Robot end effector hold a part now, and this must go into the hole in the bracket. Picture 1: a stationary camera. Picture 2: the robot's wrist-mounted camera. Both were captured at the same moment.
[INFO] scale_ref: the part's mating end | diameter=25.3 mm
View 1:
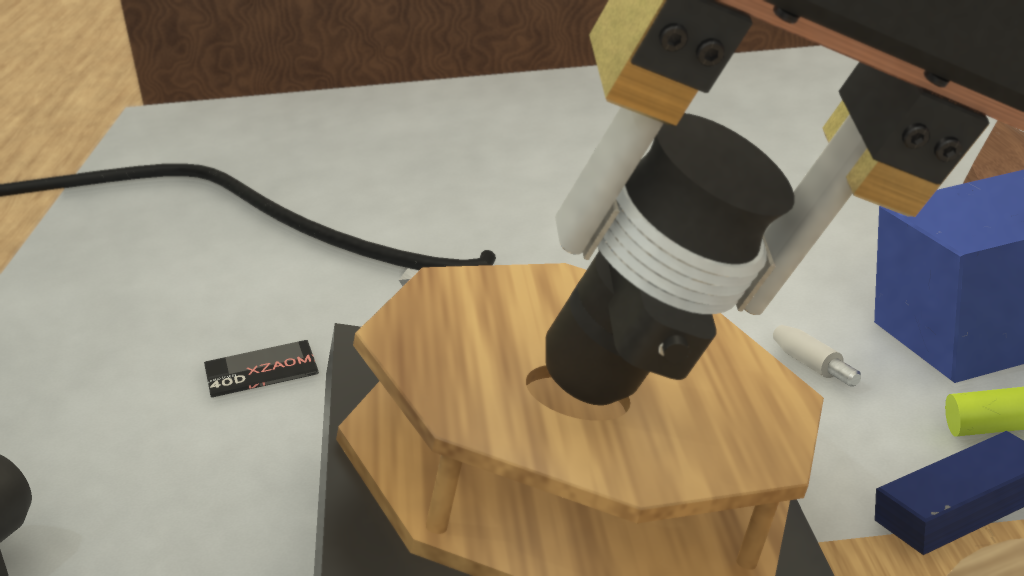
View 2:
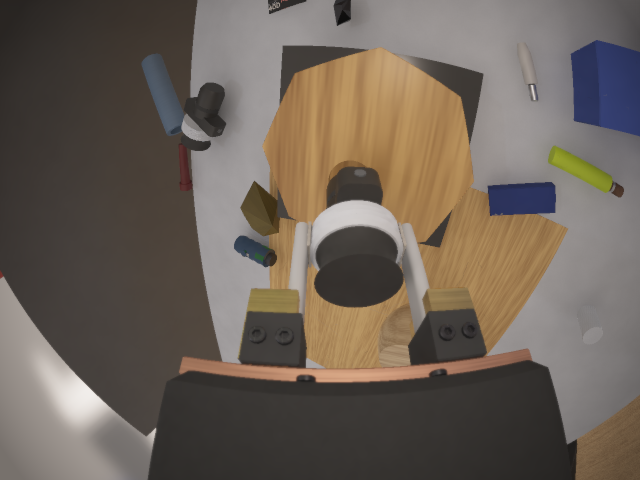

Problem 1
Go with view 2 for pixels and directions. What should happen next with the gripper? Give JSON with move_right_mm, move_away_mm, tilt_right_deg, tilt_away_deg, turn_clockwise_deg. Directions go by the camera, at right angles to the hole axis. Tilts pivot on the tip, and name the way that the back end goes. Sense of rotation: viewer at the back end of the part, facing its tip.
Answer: {"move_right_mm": 0.0, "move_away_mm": -0.1, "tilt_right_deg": -15, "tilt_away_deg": -9, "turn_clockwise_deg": 0}
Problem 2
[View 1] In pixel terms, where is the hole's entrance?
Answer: [578, 391]
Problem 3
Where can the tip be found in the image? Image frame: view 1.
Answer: [582, 374]
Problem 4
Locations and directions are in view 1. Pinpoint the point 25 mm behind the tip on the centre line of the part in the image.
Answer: [633, 299]
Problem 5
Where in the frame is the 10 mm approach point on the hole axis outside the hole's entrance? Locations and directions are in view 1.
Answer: [587, 355]
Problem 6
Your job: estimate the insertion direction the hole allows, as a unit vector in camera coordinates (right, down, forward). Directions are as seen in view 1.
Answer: [-0.20, 0.89, 0.42]
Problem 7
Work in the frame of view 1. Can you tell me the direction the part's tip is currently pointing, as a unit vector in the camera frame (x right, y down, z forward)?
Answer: [-0.43, 0.72, 0.55]
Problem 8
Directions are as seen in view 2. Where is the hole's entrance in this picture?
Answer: [350, 182]
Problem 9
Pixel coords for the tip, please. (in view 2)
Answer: [349, 185]
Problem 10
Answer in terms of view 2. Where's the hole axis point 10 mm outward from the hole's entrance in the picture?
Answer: [348, 188]
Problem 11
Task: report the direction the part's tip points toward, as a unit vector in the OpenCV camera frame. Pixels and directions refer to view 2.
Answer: [0.02, -0.71, 0.71]
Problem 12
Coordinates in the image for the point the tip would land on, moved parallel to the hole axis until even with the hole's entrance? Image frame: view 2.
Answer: [350, 182]
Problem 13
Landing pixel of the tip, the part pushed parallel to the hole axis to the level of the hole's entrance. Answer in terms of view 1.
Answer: [578, 391]
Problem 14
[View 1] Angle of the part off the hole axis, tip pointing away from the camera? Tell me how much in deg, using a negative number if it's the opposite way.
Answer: +9
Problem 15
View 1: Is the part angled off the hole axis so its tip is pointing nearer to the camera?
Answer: no
